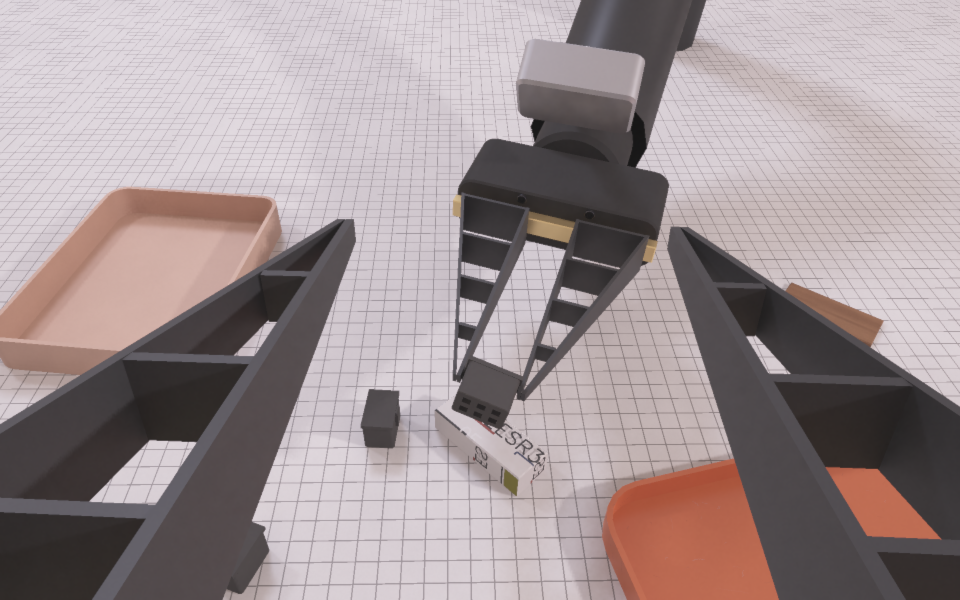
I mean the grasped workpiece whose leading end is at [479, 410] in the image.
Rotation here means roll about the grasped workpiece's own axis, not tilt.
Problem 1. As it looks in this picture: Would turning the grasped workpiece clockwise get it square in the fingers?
No
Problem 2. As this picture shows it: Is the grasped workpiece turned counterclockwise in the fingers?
No
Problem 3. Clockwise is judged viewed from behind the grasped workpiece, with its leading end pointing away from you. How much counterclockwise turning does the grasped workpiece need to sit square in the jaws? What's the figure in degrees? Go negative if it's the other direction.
-11
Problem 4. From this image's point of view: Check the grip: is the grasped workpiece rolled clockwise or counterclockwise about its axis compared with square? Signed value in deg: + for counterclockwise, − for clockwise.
-11
